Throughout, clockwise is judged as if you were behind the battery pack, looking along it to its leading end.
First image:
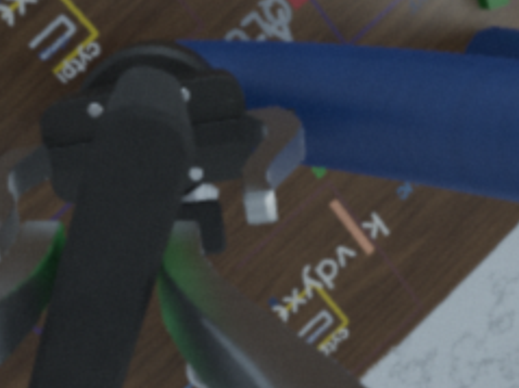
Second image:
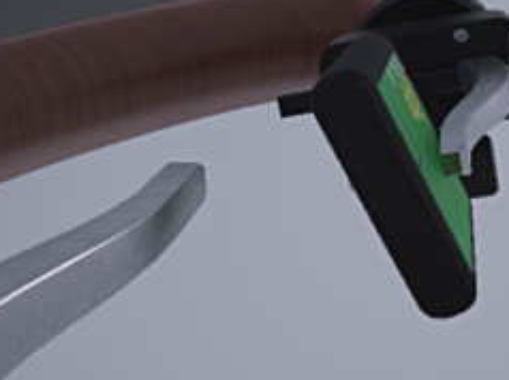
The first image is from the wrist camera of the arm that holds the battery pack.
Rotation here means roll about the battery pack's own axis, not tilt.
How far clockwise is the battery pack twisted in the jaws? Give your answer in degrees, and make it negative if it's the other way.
16
